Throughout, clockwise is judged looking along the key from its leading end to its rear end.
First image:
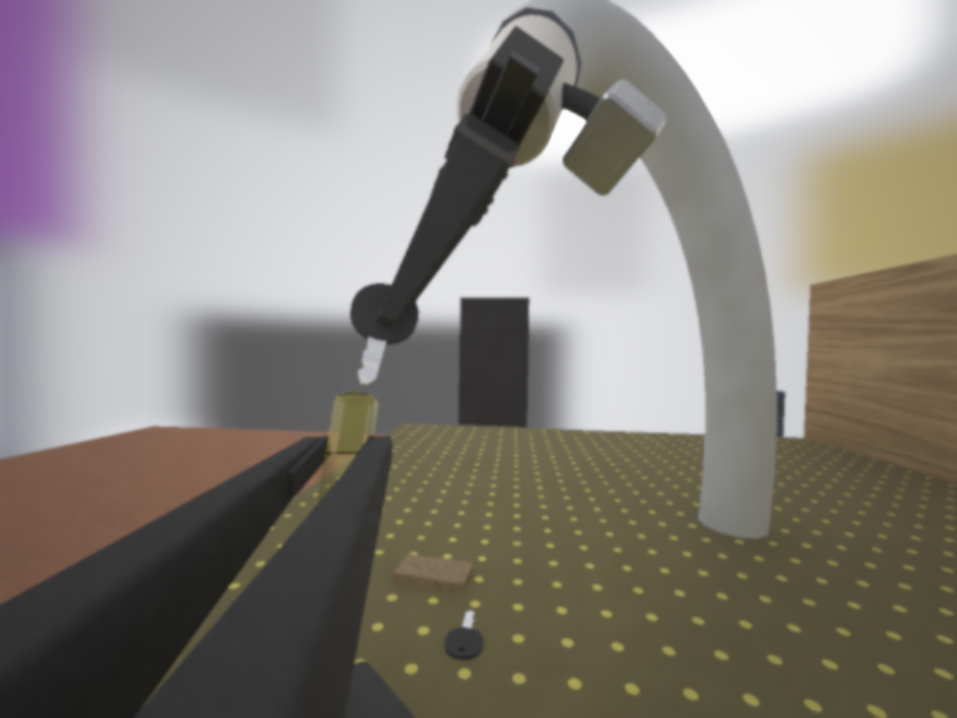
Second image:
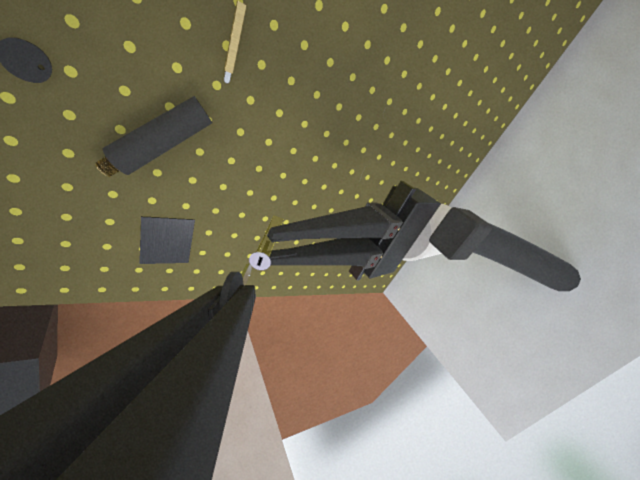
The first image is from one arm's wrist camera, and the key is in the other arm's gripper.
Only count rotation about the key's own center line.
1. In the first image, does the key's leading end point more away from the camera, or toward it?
Toward
